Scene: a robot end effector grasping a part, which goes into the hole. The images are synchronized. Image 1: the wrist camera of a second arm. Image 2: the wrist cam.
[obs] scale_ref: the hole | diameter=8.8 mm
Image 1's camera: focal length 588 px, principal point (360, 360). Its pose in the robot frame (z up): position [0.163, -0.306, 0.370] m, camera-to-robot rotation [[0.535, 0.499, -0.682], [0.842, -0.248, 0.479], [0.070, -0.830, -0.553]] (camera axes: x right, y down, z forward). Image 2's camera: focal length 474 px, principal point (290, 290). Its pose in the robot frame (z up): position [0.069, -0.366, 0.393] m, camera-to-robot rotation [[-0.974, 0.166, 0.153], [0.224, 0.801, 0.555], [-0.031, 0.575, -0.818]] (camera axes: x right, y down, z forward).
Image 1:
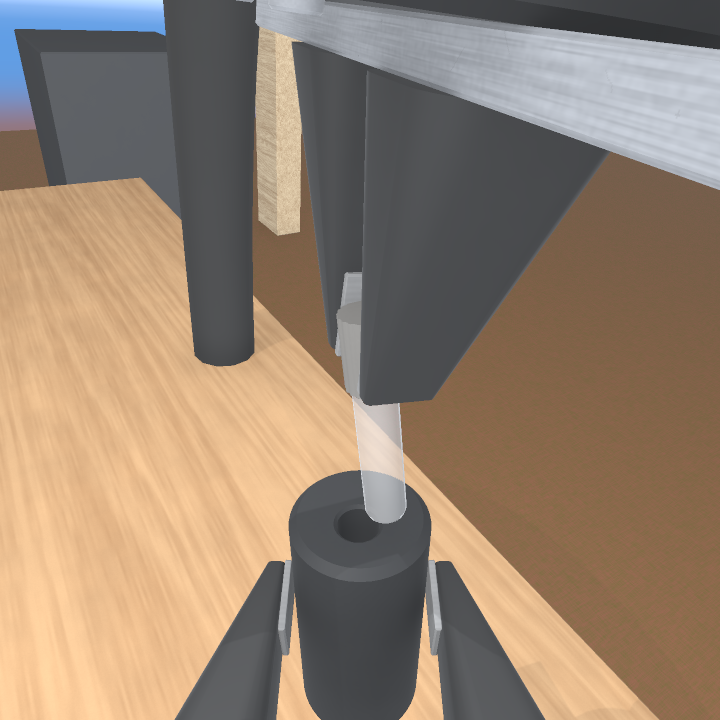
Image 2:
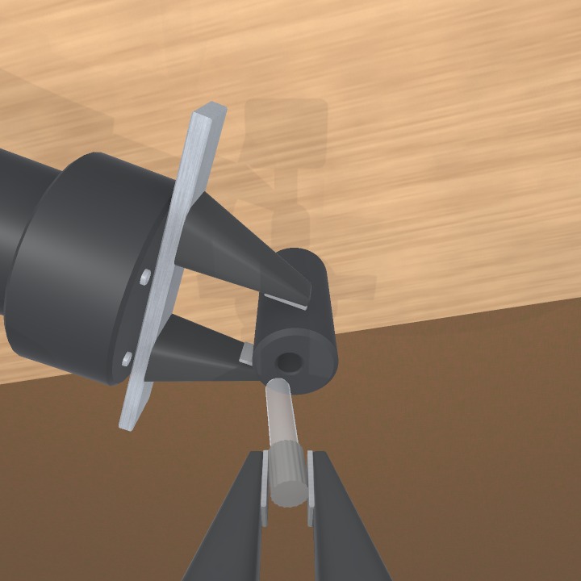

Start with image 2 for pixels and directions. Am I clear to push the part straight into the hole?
Not yet. Tilt the part's back end 6° to the left and 4° away from the viewer, pivoting on its leading end. Move the part 3.9 mm to the right and 4.4 mm toward the viewer. Then push it straight in.
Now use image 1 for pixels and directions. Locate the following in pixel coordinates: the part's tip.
(386, 509)
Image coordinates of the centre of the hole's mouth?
(358, 523)
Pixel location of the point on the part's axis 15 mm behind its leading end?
(380, 448)
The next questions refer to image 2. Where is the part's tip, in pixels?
(277, 386)
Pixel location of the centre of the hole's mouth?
(289, 364)
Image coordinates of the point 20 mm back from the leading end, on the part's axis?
(282, 430)
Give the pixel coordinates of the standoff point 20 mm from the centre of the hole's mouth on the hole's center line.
(289, 407)
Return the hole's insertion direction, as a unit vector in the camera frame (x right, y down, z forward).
[0.00, -0.52, 0.85]
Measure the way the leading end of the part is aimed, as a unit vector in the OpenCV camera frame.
[-0.10, -0.47, 0.88]
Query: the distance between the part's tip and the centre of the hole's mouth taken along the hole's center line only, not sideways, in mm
6.4
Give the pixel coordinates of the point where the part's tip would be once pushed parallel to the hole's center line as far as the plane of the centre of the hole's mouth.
(277, 373)
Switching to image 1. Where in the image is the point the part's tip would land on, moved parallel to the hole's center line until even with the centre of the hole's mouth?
(385, 532)
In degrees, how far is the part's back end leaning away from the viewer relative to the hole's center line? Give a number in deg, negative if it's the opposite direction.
4
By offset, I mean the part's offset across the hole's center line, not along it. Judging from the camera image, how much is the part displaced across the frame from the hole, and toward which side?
5.5 mm toward the right
